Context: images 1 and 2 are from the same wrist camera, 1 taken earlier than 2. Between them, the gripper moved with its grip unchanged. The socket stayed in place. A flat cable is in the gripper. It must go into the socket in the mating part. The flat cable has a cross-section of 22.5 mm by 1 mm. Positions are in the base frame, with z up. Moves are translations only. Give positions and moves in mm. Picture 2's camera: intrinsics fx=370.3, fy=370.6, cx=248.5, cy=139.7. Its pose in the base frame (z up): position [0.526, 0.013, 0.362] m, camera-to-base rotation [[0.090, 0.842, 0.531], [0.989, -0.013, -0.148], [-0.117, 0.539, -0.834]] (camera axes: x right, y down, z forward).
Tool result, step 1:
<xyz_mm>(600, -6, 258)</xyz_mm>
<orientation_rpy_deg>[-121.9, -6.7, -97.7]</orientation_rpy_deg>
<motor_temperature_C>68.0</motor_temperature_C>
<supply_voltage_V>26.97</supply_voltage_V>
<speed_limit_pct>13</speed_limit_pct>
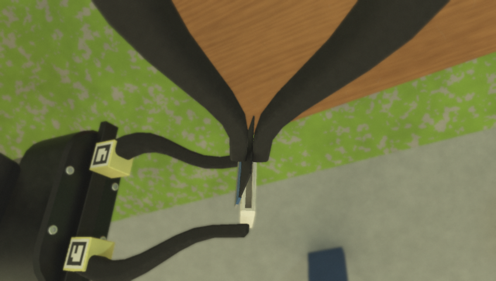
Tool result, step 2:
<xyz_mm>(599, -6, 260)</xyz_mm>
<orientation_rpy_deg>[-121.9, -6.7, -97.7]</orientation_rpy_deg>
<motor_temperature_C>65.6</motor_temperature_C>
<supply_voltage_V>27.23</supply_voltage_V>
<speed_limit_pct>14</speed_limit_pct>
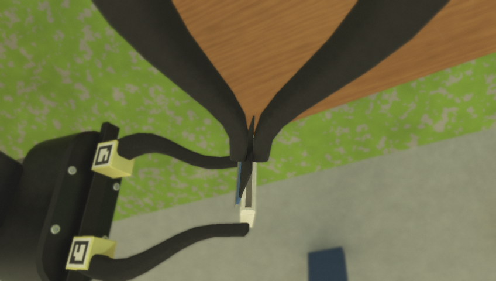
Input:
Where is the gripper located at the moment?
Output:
(599, -6, 260)
